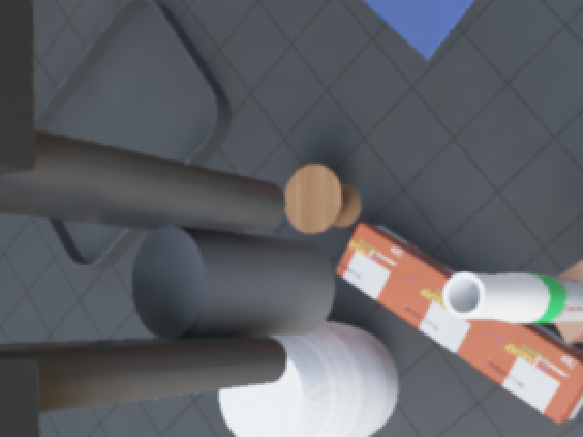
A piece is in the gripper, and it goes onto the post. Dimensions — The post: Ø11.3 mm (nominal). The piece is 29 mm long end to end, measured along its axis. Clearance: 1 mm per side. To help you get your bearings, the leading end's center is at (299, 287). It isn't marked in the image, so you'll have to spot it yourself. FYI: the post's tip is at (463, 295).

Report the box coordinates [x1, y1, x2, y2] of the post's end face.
[443, 272, 484, 317]

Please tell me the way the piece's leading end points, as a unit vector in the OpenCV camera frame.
[0.60, -0.01, 0.80]

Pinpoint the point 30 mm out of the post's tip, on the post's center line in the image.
(409, 292)

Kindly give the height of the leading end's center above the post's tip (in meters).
0.070

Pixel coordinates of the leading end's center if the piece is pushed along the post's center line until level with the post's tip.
(458, 294)

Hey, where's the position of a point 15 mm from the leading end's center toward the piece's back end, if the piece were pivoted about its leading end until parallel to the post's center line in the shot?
(246, 285)

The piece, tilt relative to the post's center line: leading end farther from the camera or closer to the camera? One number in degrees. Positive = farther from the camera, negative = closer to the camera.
-8

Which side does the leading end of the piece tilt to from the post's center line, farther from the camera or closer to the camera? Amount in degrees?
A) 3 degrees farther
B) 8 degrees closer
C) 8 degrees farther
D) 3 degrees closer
B
